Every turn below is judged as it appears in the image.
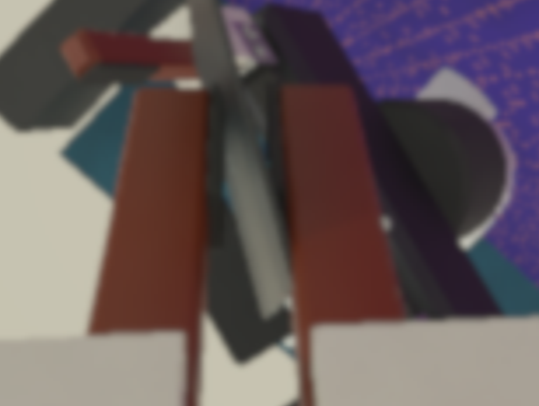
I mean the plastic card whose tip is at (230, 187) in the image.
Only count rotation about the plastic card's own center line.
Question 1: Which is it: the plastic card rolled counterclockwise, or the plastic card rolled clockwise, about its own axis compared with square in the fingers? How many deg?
counterclockwise, 14°
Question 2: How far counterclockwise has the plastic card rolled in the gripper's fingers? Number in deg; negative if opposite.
+14
